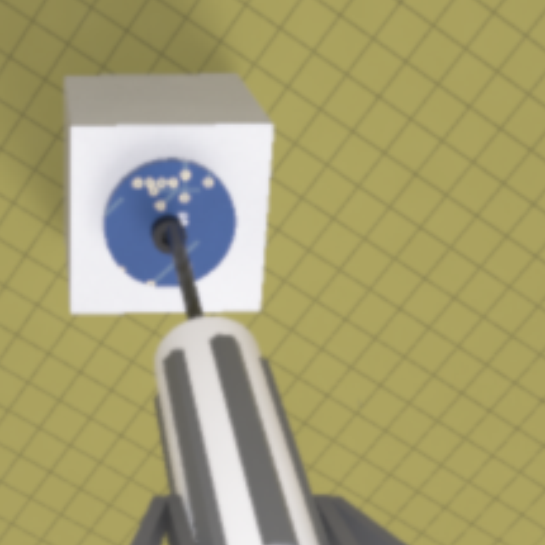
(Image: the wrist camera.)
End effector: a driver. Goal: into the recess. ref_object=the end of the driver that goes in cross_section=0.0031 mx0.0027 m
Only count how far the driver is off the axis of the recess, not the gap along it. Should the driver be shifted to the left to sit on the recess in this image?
Yes

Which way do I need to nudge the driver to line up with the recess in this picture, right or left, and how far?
Left, 1.3 mm

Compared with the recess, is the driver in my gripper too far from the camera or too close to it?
It's too close to the camera.

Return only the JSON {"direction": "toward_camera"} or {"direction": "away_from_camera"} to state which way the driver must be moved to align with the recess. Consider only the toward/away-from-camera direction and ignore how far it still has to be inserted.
{"direction": "away_from_camera"}

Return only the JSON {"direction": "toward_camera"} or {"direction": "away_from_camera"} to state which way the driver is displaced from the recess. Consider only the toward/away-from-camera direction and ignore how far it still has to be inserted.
{"direction": "toward_camera"}

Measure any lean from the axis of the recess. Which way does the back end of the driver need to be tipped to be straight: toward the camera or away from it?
The back end needs to be tipped toward the camera.

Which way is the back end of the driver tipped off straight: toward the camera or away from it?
The back end is tipped away from the camera.
